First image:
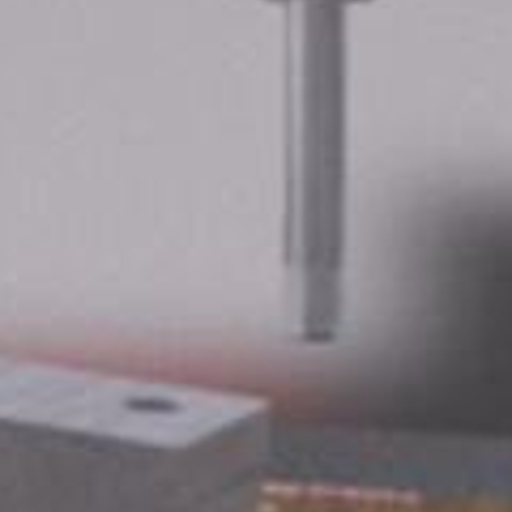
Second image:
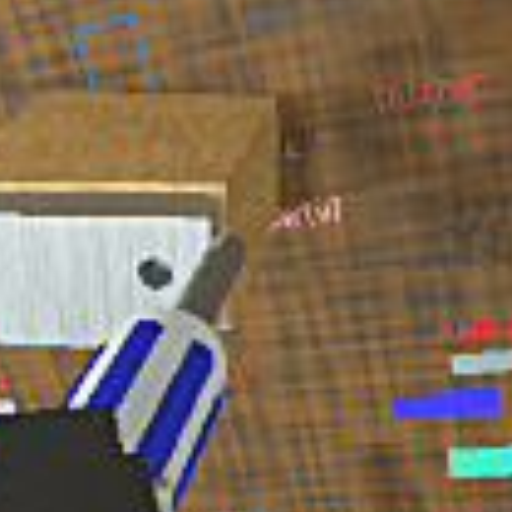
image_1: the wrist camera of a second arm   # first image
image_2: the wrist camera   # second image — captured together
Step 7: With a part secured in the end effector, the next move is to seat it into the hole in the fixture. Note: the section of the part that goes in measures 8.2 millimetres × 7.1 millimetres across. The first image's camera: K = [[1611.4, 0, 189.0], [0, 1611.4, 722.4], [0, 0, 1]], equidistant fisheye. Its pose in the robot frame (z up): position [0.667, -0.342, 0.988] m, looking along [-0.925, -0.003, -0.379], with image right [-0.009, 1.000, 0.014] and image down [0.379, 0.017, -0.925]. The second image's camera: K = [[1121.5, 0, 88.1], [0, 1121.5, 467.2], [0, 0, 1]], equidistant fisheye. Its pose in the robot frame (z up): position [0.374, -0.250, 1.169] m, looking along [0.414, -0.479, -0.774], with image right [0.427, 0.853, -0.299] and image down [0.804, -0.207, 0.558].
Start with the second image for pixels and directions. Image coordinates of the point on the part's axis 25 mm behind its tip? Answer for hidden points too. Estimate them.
(202, 298)
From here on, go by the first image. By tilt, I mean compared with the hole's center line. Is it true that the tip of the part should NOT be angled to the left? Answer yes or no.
no
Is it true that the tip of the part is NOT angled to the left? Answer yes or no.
yes
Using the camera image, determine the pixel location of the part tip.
(313, 337)
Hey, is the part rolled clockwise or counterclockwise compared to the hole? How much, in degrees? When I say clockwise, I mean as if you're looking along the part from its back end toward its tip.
Unclear from this view: somewhere between 31 deg clockwise and 3 deg counterclockwise. A closer look or another angle would help.
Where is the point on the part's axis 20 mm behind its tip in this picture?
(315, 194)
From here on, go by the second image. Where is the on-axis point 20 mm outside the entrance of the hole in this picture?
(138, 313)
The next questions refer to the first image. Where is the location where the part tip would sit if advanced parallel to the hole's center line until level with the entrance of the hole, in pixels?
(305, 411)
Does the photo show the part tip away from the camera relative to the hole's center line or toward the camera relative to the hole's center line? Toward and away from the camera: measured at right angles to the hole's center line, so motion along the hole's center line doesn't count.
Away
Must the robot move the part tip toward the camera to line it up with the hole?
Yes
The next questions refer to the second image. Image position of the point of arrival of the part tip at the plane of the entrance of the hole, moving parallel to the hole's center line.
(235, 229)
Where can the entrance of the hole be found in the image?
(155, 274)
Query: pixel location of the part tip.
(229, 248)
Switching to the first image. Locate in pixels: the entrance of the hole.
(151, 405)
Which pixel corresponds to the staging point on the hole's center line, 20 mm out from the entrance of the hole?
(162, 261)
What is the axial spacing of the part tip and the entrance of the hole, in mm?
10.6
